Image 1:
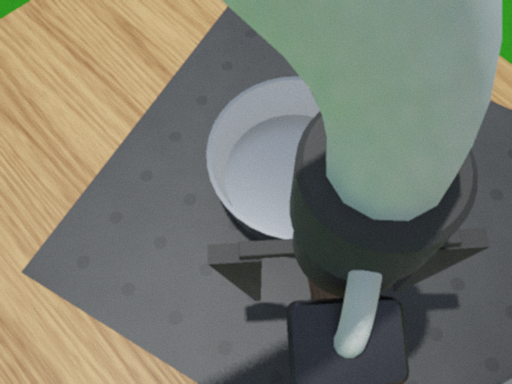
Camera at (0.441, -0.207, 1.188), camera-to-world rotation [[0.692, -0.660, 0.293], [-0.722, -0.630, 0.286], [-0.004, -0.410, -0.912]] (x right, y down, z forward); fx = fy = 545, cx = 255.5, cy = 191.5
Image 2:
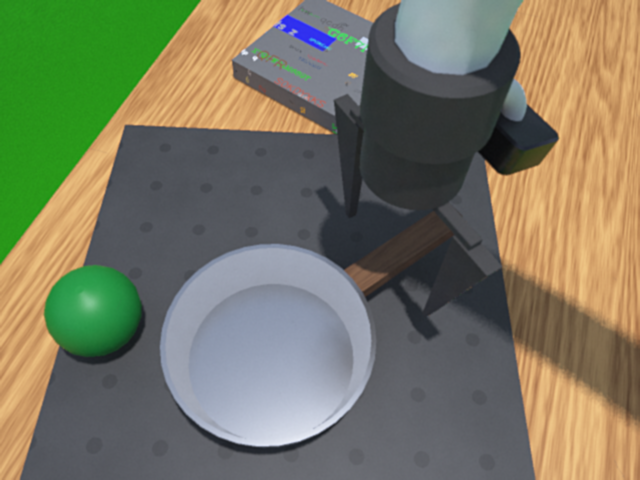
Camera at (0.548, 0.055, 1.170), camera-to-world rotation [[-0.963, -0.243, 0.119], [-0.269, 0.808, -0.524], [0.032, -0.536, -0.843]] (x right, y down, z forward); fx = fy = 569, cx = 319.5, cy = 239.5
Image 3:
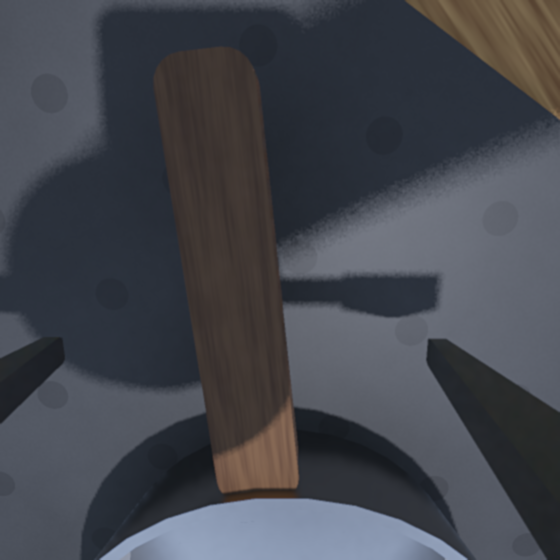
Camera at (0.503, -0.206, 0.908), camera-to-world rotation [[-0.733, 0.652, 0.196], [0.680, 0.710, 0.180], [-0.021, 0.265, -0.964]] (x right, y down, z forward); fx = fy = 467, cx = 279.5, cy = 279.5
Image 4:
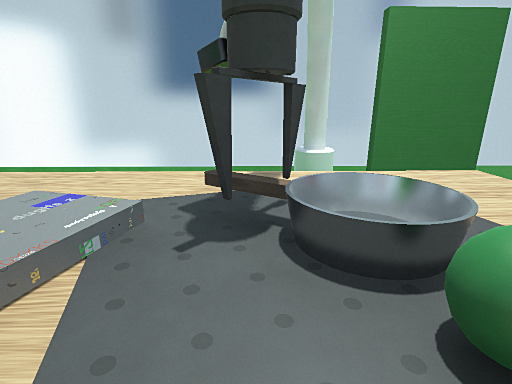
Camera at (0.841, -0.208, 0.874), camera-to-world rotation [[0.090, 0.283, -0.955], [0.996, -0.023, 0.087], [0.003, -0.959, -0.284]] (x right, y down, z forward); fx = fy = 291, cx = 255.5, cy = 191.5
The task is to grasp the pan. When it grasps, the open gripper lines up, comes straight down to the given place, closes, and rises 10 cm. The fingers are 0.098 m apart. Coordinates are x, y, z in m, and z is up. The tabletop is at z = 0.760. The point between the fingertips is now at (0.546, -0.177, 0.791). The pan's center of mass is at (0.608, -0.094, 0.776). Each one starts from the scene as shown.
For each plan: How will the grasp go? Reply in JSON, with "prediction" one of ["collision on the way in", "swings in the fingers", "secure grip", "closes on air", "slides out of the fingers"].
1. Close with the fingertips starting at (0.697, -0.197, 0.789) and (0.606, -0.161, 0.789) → {"prediction": "collision on the way in"}
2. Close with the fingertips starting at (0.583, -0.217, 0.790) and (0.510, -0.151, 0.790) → {"prediction": "swings in the fingers"}
